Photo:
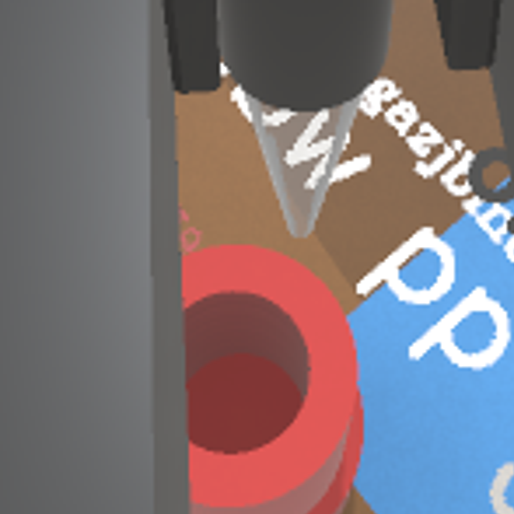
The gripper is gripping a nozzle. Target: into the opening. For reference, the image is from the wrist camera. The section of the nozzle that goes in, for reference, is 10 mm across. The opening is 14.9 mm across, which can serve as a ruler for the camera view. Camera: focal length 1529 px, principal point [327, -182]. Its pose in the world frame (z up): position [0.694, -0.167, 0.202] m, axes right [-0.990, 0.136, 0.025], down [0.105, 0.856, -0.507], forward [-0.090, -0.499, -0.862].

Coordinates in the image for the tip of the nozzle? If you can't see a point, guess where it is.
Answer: [300, 226]
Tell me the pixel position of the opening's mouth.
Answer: [232, 370]
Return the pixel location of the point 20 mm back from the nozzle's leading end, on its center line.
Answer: [302, 111]
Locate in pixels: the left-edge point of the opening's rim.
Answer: [154, 370]
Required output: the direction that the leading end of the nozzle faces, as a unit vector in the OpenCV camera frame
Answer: [-0.02, 0.62, 0.78]
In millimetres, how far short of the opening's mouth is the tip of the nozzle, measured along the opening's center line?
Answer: Unclear from nearly end-on: probably 14 to 31 mm. A look from the side would settle it.
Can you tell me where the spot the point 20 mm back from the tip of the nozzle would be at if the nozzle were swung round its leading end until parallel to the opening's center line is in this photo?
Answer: [303, 148]
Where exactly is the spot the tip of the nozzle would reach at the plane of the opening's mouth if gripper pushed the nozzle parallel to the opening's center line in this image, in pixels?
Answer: [297, 302]
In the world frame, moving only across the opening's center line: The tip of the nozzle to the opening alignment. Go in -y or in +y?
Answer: +y
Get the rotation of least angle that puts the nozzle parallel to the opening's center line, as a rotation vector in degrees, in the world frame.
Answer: [-8, 1, 0]
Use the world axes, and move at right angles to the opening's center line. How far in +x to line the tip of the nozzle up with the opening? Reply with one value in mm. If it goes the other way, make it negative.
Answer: 7
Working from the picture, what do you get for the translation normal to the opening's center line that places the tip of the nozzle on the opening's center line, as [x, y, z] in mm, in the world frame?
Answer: [7.0, 5.5, 0.0]
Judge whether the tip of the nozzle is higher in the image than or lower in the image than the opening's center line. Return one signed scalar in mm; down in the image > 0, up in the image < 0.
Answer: -6
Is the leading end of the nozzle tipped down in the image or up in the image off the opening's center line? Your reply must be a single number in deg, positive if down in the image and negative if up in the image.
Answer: 8
